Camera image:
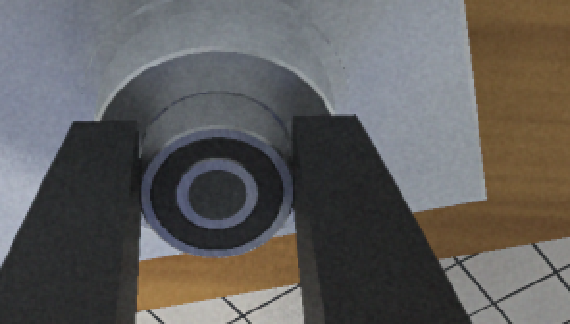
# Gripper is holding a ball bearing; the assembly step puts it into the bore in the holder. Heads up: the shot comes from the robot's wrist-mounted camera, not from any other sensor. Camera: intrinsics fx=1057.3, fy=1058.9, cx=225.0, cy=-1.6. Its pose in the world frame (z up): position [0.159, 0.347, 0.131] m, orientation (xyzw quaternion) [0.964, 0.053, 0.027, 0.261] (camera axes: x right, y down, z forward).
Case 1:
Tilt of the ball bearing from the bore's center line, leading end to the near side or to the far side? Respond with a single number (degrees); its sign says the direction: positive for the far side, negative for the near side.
7.0
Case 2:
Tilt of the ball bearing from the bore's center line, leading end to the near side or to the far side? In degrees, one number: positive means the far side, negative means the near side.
7.0
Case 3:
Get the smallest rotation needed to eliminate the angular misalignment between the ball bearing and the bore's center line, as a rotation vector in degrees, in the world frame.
[7, 0, 0]
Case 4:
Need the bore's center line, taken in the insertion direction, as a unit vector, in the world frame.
[0.00, 0.00, -1.00]
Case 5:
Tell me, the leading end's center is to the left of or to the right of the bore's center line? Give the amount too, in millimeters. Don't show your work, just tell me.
left, 0.2 mm
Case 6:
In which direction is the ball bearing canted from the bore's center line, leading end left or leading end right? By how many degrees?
left, 0.9 degrees
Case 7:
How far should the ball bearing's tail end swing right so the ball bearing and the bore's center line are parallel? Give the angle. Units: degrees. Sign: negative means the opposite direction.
-0.9
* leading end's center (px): (215, 158)
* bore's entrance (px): (216, 153)
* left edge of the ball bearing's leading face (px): (141, 161)
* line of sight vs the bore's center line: 38.7 degrees
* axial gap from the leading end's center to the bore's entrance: 1.2 mm
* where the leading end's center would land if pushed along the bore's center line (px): (215, 152)
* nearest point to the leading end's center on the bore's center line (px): (216, 160)
